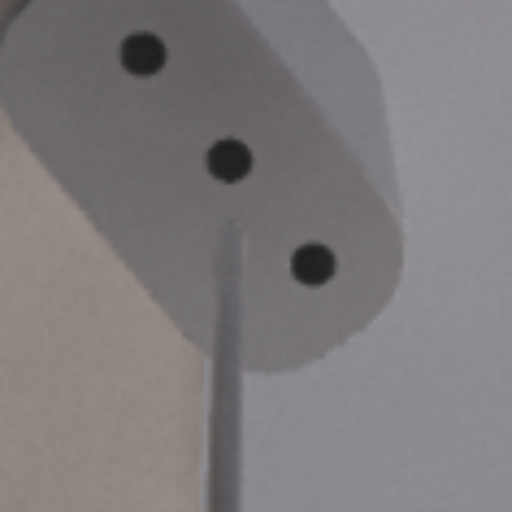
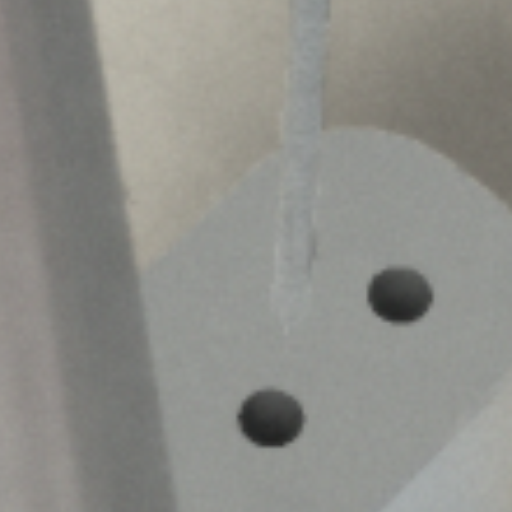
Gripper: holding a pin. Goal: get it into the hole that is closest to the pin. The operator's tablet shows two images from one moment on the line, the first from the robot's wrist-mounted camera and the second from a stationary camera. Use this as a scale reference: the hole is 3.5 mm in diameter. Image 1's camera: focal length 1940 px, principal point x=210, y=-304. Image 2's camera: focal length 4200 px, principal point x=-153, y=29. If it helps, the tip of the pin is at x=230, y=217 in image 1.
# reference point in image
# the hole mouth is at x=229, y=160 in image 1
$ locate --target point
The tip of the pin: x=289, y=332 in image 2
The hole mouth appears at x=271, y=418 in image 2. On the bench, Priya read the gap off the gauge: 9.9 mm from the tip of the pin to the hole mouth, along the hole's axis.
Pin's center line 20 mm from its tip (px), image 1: x=226, y=383
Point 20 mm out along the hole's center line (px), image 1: x=226, y=304
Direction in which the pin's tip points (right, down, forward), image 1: [0.02, -0.21, 0.98]
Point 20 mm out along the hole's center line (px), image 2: x=280, y=234
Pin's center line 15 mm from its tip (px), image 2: x=298, y=185
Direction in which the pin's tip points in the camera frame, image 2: [0.06, 0.53, 0.85]
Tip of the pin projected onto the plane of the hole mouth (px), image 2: x=284, y=419
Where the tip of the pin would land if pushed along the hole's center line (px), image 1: x=231, y=152

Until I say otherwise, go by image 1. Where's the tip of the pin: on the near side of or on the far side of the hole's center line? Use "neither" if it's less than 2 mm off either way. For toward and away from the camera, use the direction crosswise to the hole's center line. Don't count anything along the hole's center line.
neither

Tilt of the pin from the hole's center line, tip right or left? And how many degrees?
0°

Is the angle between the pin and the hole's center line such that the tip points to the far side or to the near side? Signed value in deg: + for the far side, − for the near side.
0
